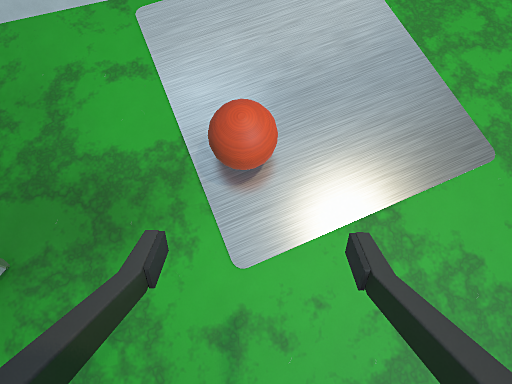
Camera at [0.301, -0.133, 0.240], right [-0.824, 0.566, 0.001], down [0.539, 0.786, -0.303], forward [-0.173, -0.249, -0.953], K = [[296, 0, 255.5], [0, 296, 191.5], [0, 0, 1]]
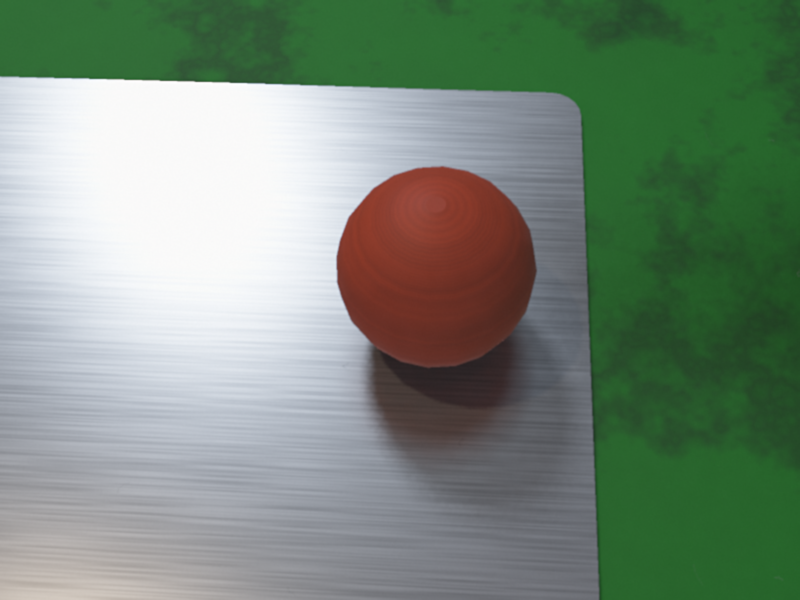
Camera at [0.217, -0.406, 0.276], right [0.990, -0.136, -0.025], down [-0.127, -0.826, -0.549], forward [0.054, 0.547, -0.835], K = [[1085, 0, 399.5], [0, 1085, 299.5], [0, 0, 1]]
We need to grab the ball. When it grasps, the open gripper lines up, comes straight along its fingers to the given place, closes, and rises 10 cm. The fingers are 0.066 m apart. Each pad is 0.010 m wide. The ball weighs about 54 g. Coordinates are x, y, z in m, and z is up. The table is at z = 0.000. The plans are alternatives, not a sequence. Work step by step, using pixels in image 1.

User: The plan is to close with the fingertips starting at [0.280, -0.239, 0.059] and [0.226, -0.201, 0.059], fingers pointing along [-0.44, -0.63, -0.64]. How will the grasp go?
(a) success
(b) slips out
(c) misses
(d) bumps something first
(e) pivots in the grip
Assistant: Open fingertips: [192, 134] and [289, 135]
Their height above the table: 0.059 m
Way in: clear.
Between the pads: nothing. They close 0.006 m short of it.
Answer: c

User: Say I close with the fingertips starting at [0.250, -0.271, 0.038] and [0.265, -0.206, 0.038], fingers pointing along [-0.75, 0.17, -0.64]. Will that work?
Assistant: Open fingertips: [210, 97] and [239, 169]
Their height above the table: 0.038 m
Way in: clear.
The fingers overlap it by 0.010 m from their tips.
They meet a corner or a slope.
That's too steep for friction to hold.
Answer: No
